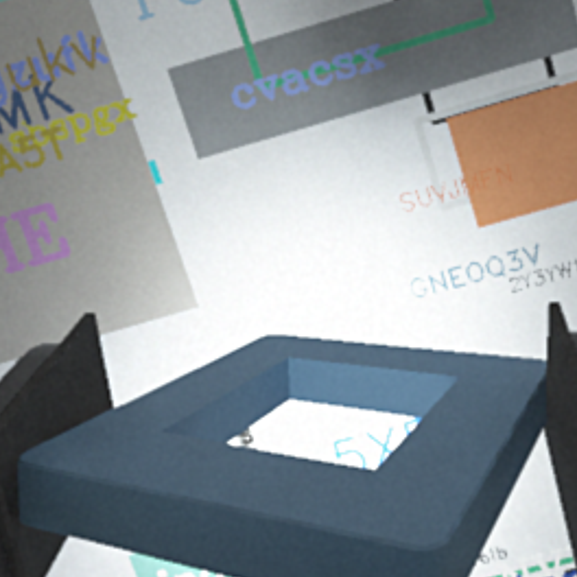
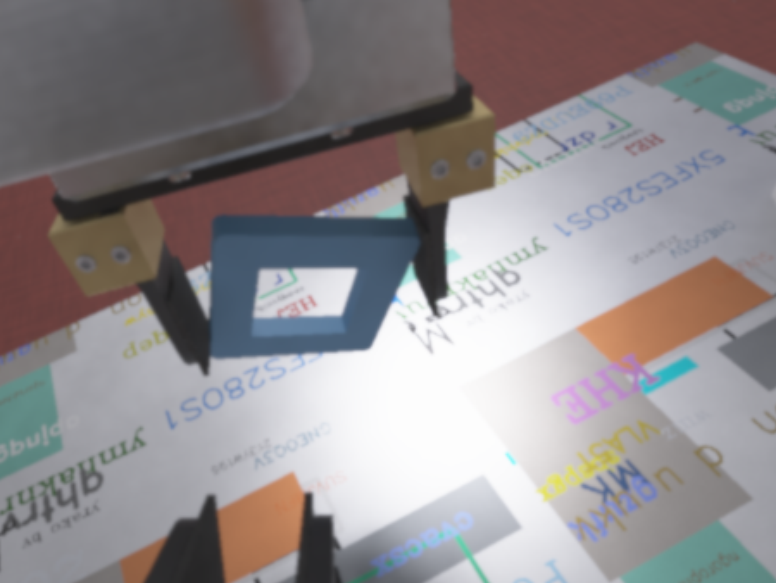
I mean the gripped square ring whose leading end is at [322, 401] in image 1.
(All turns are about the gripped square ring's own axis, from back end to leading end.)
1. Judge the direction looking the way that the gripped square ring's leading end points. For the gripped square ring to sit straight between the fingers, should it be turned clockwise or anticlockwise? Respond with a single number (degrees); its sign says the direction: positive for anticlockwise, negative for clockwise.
-21
